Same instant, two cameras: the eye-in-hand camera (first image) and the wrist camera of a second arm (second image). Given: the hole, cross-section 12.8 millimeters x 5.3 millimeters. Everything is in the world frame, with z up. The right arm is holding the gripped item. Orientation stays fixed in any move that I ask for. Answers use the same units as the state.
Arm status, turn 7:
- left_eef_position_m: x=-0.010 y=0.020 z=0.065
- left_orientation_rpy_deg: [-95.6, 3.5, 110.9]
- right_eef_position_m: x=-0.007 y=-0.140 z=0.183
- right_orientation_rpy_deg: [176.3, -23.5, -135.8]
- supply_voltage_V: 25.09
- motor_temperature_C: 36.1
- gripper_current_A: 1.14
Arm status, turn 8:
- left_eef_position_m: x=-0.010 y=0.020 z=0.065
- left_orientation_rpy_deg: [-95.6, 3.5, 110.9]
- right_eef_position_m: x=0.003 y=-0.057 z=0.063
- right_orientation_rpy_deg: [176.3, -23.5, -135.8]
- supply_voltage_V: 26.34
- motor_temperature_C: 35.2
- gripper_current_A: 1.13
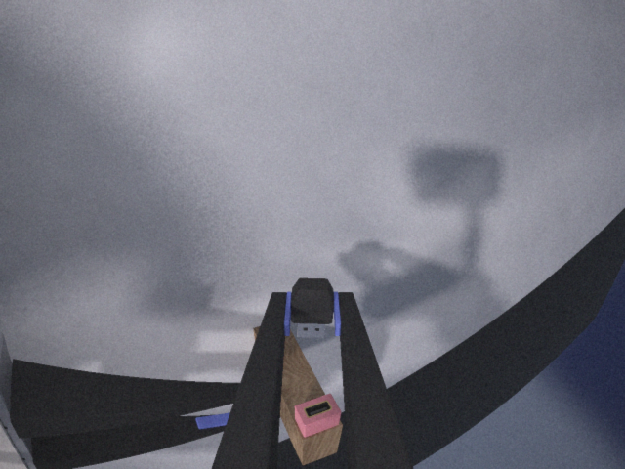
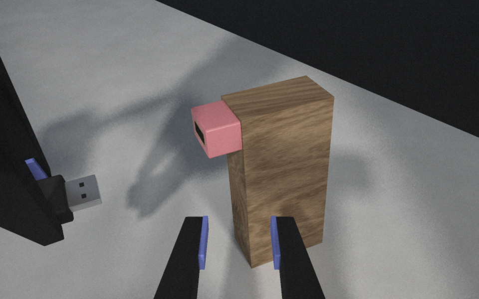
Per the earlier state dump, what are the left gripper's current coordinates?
x=-0.010 y=0.020 z=0.065
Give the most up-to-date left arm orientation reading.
[-95.6, 3.5, 110.9]
